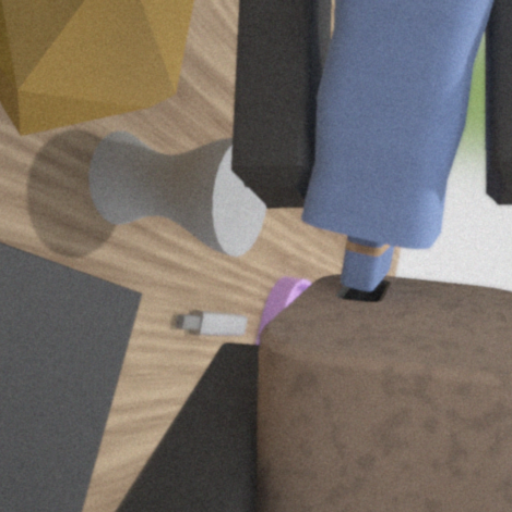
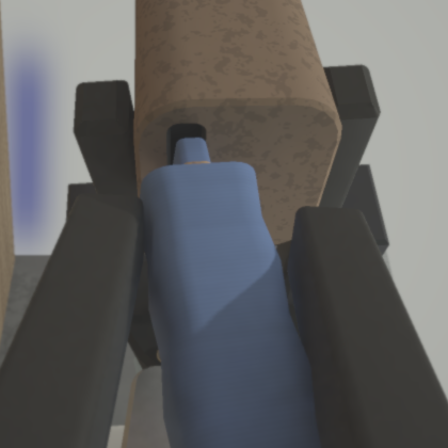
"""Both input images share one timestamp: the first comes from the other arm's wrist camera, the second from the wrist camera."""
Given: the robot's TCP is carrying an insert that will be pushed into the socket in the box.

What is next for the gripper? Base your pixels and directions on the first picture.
Tilt the insert's tail end 5.8 deg left and 5.0 deg away from the camera, pivoting on its leading end. Roll it 5.3 deg counterclockwise, as seen from its tail end. Then slide it straight in.
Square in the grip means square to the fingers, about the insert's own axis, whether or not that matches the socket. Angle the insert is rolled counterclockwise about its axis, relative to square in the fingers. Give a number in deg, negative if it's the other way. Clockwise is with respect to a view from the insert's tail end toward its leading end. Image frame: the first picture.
-6.0
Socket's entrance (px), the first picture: (365, 288)
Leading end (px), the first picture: (365, 276)
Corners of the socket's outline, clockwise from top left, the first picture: (355, 277), (387, 281), (376, 301), (338, 297)
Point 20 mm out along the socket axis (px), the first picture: (377, 121)
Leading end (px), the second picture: (186, 162)
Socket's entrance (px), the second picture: (185, 155)
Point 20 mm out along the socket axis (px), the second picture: (194, 274)
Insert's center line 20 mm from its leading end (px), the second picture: (212, 289)
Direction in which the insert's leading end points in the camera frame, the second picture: [-0.18, -0.80, 0.57]
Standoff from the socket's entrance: 0.0015 m
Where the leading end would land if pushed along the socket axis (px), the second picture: (185, 154)
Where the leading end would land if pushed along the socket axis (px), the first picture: (365, 288)
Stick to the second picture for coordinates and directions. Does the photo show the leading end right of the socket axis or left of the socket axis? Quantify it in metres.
0.0000 m
